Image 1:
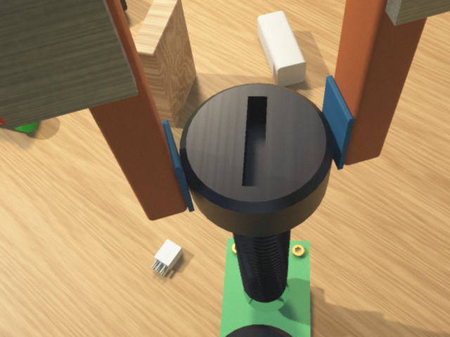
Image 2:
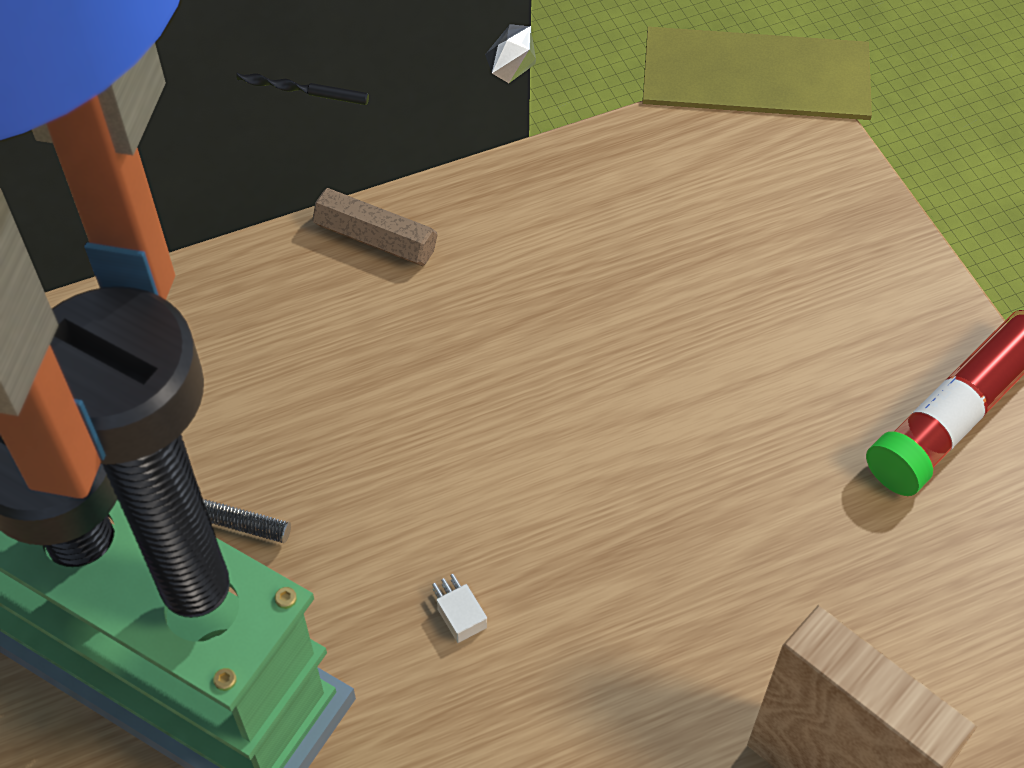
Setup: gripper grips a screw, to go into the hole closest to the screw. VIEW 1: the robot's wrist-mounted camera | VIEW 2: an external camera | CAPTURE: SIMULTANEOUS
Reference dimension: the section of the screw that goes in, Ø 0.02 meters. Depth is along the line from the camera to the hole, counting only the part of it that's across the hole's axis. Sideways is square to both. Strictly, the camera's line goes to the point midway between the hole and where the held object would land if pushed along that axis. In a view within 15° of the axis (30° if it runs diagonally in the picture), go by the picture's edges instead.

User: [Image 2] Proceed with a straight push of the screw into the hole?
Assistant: Yes. It's lined up and straight, so slide it straight in.
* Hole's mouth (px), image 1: (266, 289)
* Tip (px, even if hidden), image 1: (264, 281)
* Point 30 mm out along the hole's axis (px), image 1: (265, 267)
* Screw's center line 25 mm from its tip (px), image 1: (263, 262)
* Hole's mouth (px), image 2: (201, 607)
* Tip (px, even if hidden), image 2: (195, 587)
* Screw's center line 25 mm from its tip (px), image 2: (179, 545)
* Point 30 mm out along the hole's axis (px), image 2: (183, 559)
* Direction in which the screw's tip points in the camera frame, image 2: [0.00, 0.55, 0.84]
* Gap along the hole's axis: 11.9 mm
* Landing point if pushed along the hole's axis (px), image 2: (202, 605)
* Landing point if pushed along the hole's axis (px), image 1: (265, 289)

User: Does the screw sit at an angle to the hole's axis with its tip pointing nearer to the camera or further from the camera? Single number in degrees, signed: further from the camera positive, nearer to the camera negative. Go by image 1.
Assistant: 0.4
